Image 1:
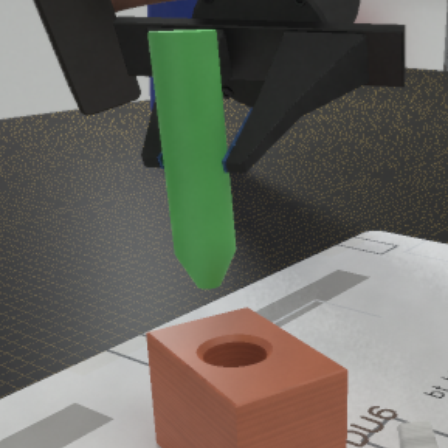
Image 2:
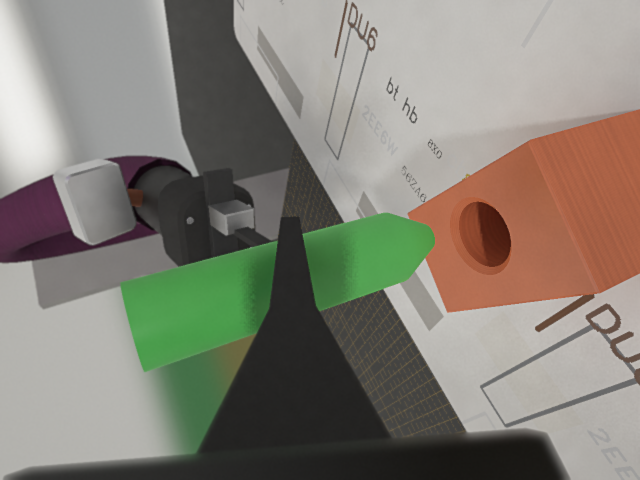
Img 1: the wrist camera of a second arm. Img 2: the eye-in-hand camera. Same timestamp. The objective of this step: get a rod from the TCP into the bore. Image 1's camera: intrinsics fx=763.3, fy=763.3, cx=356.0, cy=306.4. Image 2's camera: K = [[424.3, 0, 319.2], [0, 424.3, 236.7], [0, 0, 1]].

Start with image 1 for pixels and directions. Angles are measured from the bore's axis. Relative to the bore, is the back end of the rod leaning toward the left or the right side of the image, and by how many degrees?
Toward the left side, 3 degrees
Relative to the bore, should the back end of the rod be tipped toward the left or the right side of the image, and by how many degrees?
Toward the right side, 3 degrees
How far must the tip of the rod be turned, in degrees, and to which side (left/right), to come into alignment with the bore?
3 degrees, left
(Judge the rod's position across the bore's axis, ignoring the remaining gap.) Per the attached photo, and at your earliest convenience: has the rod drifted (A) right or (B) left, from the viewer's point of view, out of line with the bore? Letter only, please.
B
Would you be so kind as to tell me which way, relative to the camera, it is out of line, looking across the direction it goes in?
Away from the camera
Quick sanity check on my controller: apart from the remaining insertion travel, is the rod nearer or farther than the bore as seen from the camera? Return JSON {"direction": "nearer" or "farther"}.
{"direction": "farther"}
